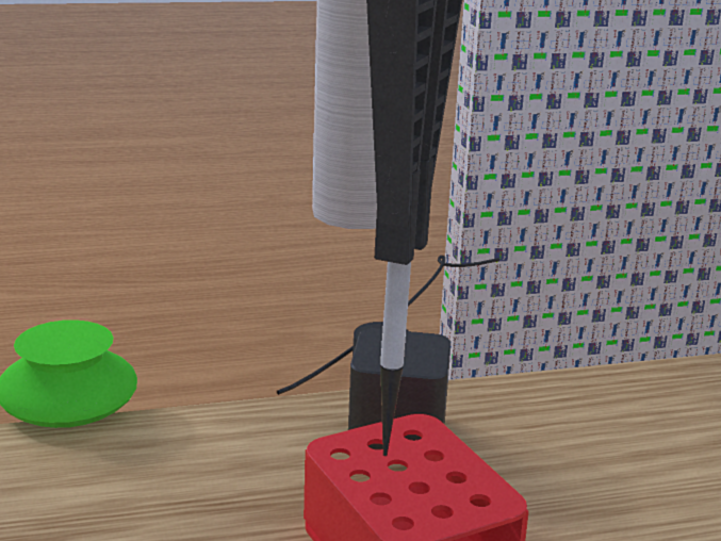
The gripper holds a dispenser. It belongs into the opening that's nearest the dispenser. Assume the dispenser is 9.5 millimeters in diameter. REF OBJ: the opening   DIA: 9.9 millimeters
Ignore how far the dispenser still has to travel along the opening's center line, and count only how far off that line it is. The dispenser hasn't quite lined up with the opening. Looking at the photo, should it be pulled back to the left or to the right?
It should be pulled back to the left.
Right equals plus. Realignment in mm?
-0.8 mm
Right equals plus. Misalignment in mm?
0.8 mm
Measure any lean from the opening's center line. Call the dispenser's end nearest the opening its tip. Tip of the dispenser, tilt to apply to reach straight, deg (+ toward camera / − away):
-4°
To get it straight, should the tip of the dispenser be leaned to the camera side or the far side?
Lean it 4° to the far side.
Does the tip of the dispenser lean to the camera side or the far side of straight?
It leans to the camera side, by 4°.
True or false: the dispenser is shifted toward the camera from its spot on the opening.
True
